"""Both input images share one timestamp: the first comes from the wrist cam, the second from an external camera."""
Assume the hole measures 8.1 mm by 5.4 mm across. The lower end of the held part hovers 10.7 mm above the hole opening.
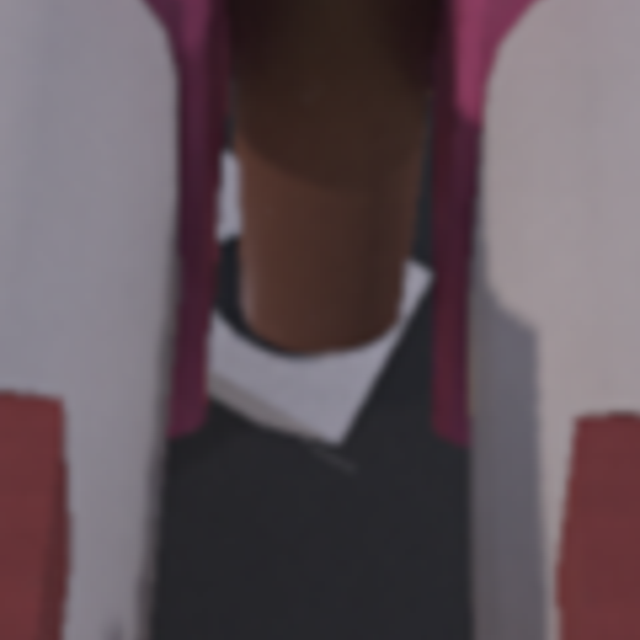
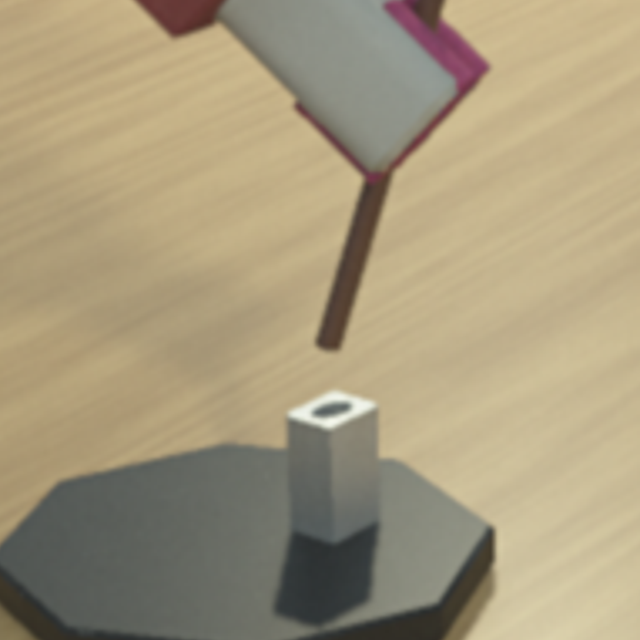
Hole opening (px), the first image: (279, 296)
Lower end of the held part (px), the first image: (323, 308)
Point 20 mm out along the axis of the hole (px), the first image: (373, 300)
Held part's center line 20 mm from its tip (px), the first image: (328, 165)
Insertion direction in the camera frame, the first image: [-0.23, 0.10, 0.97]
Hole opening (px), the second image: (332, 409)
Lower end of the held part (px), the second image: (327, 346)
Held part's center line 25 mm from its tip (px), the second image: (372, 197)
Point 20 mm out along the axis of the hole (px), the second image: (328, 292)
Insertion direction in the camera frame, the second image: [0.03, 0.89, 0.45]
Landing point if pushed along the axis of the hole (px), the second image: (329, 409)
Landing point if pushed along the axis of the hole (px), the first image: (276, 305)

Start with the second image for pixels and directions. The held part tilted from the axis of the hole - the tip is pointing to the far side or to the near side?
Near side

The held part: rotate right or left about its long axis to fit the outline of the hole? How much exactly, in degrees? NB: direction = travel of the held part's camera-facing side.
26 degrees left

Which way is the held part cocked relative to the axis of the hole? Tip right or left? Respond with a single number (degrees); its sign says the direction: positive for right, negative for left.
-18
